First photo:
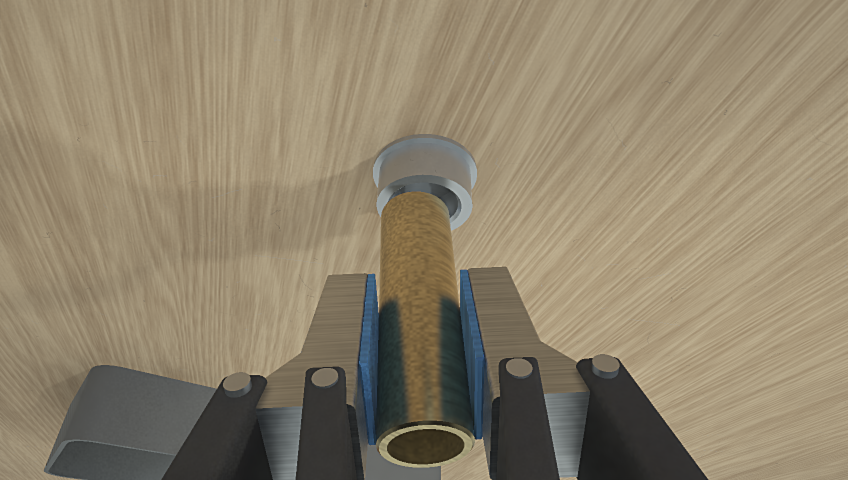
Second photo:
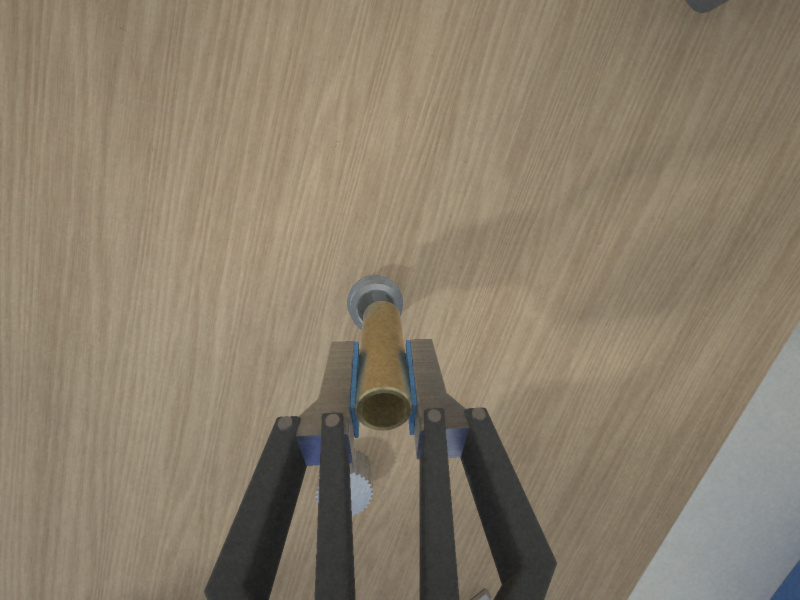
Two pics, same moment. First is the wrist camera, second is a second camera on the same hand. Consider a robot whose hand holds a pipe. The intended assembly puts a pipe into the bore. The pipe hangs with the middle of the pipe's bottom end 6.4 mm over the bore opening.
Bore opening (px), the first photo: [424, 207]
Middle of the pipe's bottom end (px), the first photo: [415, 217]
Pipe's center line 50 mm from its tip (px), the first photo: [422, 365]
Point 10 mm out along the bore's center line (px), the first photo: [424, 233]
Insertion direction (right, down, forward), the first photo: [0.01, -0.80, 0.60]
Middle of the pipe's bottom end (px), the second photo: [381, 317]
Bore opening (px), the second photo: [376, 309]
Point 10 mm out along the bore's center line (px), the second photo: [377, 314]
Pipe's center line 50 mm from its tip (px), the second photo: [383, 376]
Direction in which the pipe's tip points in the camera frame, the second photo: [-0.07, -0.42, 0.90]
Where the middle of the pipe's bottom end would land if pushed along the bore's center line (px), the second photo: [381, 314]
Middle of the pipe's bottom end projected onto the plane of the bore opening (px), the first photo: [415, 201]
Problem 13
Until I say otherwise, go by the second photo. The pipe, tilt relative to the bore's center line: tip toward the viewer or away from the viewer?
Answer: Toward
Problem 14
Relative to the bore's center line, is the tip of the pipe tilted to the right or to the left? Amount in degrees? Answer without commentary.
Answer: Right, 4.8 degrees
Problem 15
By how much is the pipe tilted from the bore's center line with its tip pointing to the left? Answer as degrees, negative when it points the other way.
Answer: -4.8
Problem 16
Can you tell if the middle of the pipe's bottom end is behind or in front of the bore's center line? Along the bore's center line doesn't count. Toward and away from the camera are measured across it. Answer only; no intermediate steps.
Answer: Behind
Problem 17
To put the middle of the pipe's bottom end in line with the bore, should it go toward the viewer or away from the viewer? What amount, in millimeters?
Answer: Toward, 3 mm
